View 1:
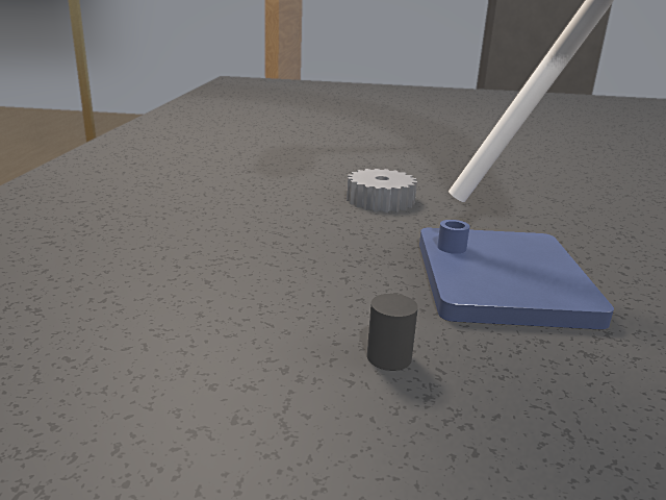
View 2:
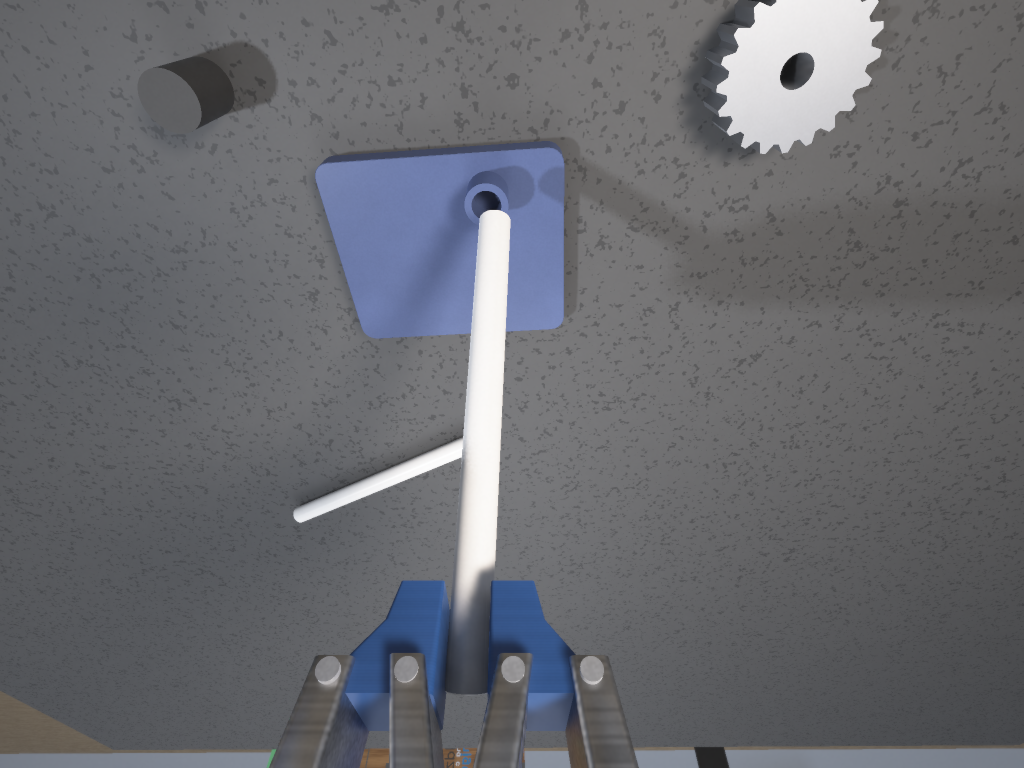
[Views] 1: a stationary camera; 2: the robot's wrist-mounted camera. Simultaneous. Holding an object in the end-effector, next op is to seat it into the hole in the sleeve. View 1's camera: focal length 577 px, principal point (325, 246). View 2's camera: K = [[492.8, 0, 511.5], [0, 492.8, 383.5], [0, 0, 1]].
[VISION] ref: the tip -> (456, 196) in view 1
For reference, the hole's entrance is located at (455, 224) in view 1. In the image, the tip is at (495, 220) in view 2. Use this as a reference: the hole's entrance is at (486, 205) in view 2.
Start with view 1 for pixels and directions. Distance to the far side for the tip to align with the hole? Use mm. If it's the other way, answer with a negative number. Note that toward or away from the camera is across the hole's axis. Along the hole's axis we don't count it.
-3
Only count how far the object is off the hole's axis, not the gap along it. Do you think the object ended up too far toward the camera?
No
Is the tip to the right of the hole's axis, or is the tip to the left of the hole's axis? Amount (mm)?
1 mm left
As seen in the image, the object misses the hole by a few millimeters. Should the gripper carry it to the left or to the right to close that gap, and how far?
To the right, 1 mm
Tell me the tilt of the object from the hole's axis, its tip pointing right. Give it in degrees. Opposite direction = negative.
-27
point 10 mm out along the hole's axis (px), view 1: (457, 207)
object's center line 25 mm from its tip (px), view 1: (485, 157)
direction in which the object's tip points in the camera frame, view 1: [-0.49, 0.76, 0.42]
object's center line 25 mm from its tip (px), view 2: (491, 284)
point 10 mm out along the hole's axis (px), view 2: (485, 216)
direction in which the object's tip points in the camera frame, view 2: [0.03, -0.92, 0.38]
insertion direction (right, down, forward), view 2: [0.00, -0.65, 0.76]
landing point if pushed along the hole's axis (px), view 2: (496, 204)
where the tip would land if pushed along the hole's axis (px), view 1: (453, 222)
